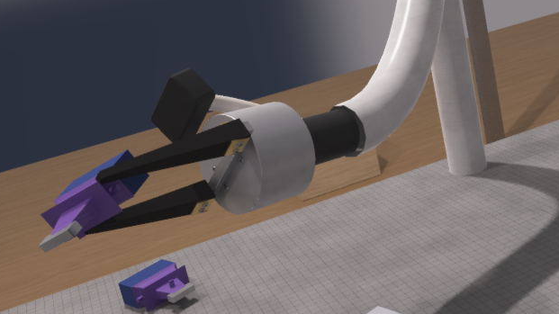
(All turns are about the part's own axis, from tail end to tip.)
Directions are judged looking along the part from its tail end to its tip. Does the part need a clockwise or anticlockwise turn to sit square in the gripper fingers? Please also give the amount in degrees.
Clockwise, 26°
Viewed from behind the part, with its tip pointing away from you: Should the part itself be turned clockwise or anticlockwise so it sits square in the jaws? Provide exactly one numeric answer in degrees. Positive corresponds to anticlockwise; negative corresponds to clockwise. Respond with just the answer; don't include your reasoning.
-26
